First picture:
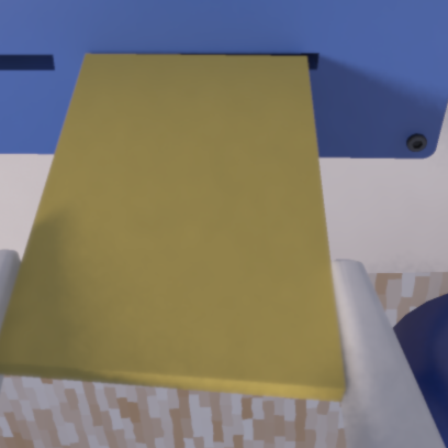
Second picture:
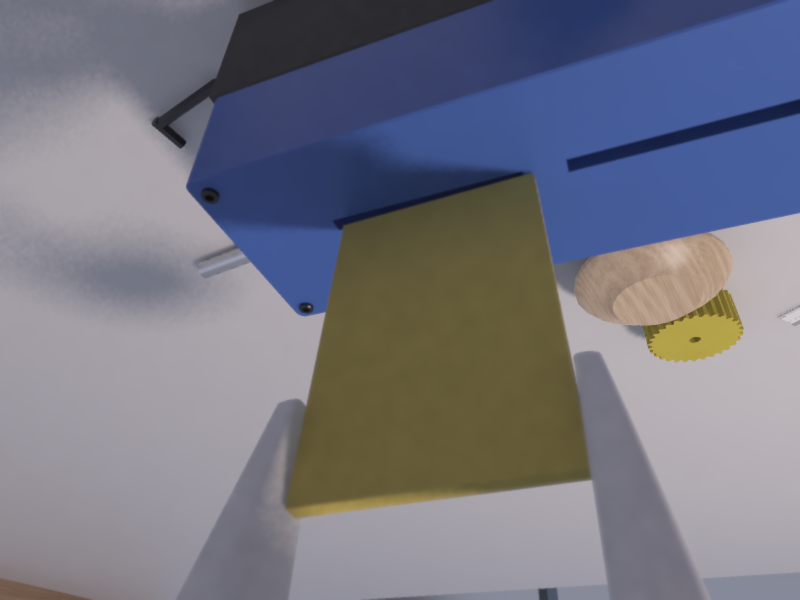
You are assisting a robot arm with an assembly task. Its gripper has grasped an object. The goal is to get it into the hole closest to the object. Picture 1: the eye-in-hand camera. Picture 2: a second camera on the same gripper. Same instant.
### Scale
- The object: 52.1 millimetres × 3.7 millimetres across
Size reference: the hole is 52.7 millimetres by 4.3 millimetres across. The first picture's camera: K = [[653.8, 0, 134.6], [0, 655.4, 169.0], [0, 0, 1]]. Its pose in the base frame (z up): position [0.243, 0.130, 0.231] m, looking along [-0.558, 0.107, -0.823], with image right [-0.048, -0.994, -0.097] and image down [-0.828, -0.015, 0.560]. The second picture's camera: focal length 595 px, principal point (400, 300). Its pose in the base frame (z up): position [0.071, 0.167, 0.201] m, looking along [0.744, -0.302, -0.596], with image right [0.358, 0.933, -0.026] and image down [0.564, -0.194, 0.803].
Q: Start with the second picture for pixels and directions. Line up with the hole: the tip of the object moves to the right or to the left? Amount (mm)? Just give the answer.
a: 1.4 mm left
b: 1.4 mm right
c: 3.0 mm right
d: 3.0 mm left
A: d
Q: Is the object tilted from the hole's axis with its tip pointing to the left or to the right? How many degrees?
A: 1° right
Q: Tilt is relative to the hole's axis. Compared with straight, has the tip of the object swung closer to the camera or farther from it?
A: farther
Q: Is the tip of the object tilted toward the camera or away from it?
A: away
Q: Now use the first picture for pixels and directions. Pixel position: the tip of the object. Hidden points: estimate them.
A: (193, 60)
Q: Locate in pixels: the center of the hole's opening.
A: (205, 61)
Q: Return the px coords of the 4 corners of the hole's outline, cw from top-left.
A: (96, 54), (319, 53), (317, 69), (97, 70)
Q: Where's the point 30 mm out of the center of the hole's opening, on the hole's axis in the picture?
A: (204, 125)
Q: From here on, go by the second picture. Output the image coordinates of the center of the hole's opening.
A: (425, 202)
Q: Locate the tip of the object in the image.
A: (436, 205)
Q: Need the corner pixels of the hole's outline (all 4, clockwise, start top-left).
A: (332, 220), (522, 171), (525, 183), (338, 230)
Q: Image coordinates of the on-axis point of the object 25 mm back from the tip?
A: (435, 267)
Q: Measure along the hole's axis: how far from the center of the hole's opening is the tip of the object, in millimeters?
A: 1.3 mm
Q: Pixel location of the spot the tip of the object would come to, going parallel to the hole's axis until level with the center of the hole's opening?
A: (436, 202)
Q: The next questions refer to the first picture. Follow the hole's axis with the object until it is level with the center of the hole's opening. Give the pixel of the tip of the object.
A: (193, 58)
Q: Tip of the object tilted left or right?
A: Right
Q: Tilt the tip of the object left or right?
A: Left
